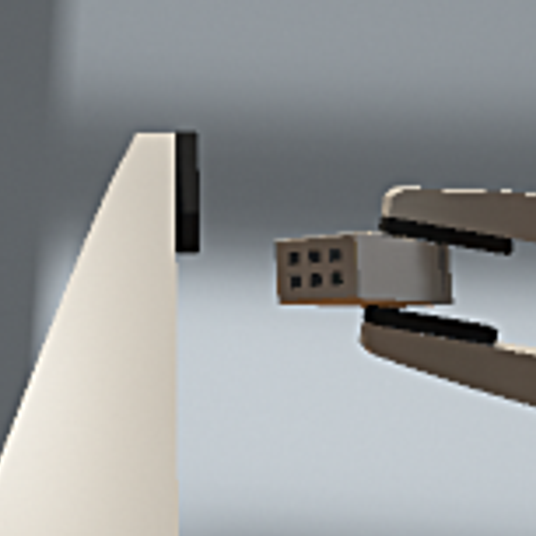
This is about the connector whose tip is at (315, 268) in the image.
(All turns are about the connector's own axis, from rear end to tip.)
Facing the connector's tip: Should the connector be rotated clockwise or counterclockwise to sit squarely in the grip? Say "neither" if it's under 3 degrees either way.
Clockwise
